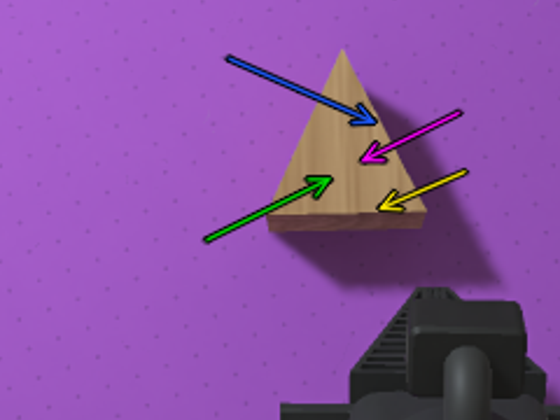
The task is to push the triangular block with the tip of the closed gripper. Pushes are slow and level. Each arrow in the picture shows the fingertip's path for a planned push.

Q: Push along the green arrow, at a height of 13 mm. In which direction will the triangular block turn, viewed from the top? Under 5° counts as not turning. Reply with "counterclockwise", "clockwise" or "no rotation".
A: counterclockwise
